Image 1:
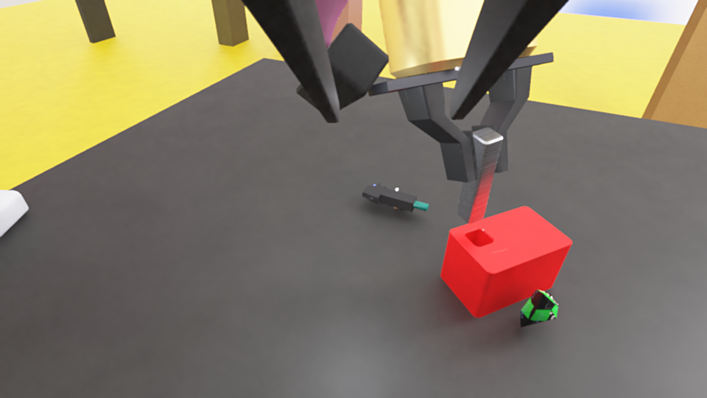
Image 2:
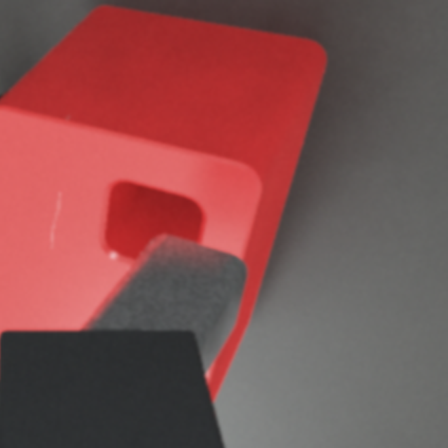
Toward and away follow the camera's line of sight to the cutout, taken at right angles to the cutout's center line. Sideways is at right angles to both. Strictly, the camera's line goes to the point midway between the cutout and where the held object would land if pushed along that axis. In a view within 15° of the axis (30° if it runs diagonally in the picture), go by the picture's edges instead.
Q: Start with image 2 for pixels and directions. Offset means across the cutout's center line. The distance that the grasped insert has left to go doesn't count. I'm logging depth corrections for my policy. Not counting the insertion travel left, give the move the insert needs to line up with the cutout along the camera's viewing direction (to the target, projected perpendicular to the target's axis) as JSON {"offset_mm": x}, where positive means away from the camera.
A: {"offset_mm": 4.7}
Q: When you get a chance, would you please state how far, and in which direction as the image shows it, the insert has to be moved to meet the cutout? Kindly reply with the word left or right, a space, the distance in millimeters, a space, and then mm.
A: left 9.2 mm
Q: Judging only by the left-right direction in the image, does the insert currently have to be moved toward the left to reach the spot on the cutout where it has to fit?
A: Yes
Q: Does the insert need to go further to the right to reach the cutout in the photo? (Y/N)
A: N
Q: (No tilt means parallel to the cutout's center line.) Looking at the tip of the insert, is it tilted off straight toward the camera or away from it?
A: Away
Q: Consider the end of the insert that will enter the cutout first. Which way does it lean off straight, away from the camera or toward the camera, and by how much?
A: Away from the camera, 4°
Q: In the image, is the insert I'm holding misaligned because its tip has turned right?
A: Yes
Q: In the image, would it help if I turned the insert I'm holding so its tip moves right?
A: No
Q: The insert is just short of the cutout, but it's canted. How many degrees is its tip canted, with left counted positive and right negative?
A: -4°
